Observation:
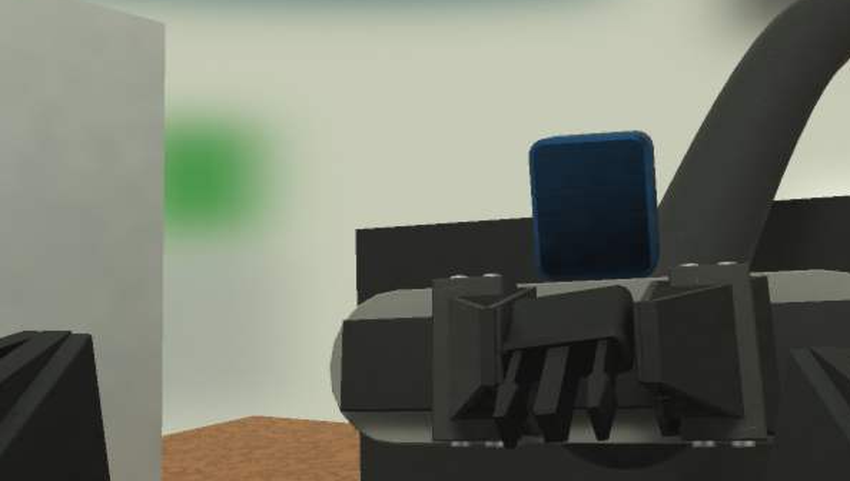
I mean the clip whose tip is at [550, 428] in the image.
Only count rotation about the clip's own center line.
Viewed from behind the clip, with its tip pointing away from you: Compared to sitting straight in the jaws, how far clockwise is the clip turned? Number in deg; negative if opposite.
8
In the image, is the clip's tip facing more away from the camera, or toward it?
Toward
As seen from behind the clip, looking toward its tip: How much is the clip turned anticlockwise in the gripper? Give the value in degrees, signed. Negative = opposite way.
-8
